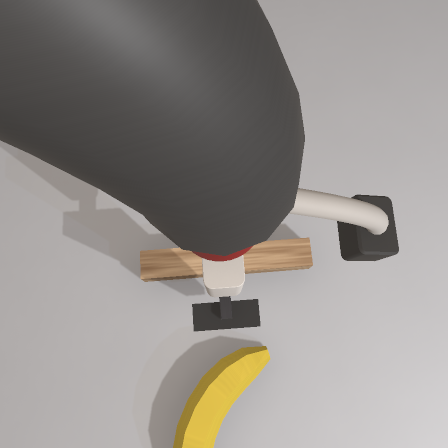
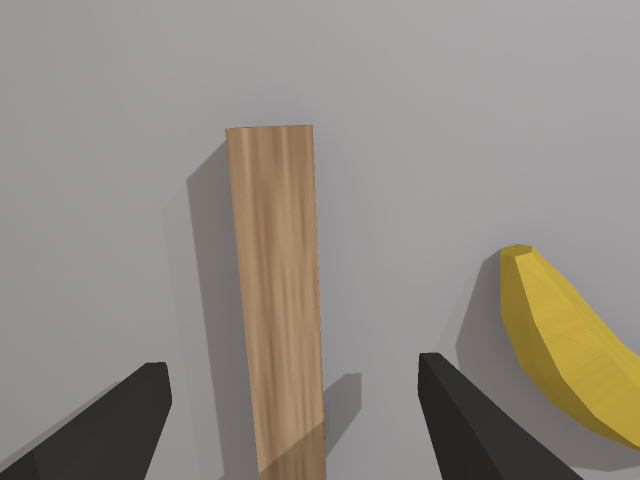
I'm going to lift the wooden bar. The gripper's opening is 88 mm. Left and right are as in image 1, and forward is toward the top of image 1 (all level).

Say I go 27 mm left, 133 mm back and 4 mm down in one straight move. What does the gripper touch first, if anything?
The banana
